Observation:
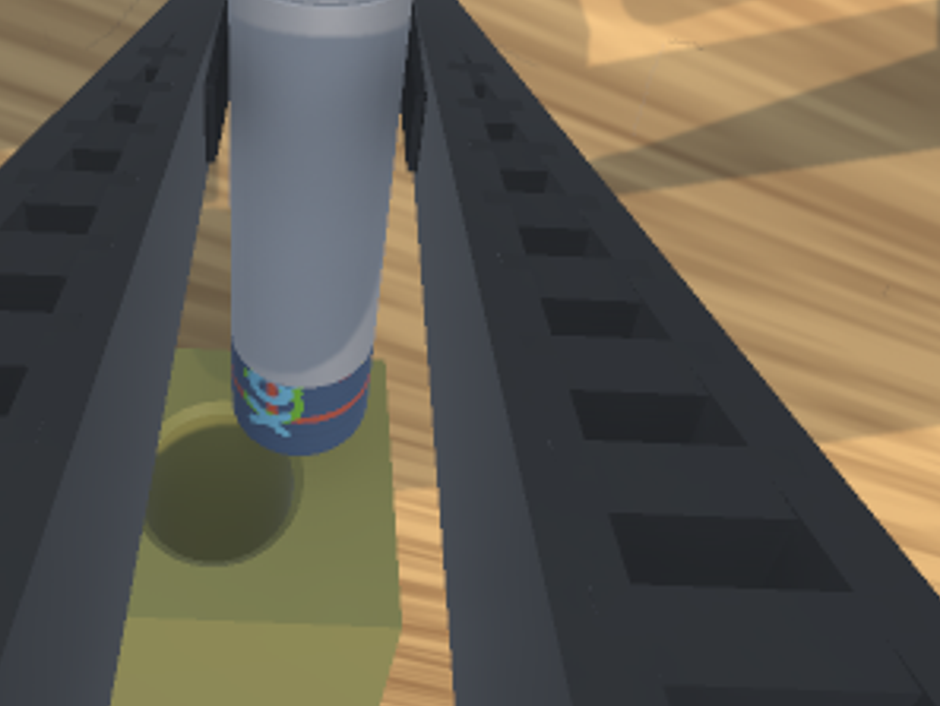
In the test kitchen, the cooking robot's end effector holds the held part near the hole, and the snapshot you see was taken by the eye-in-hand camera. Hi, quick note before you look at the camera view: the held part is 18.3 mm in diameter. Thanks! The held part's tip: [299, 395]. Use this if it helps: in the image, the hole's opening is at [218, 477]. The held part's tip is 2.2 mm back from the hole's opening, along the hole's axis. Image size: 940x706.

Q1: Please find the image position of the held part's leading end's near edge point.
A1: [296, 457]
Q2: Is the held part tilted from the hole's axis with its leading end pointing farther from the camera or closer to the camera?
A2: Closer
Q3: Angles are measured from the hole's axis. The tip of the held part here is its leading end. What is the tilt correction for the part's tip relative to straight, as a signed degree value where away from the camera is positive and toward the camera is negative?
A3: +2°
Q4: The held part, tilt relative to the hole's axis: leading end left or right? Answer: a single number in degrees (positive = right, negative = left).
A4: +3
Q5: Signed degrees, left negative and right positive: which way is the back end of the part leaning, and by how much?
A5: -3°
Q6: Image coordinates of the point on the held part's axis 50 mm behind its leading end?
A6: [315, 88]
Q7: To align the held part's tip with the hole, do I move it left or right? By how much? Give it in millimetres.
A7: Left, 9.6 mm
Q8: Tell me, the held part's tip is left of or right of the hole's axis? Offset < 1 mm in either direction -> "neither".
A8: Right
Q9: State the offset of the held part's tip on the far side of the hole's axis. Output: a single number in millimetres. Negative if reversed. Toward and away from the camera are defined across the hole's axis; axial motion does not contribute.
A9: +10.9
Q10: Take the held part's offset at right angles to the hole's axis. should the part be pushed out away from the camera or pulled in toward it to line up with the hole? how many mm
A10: pulled in toward the camera, 10.9 mm
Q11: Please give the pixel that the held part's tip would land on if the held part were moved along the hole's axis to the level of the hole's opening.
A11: [298, 405]
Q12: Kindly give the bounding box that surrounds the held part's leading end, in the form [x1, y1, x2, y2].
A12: [232, 340, 366, 457]
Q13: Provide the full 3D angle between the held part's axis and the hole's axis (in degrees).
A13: 3 degrees
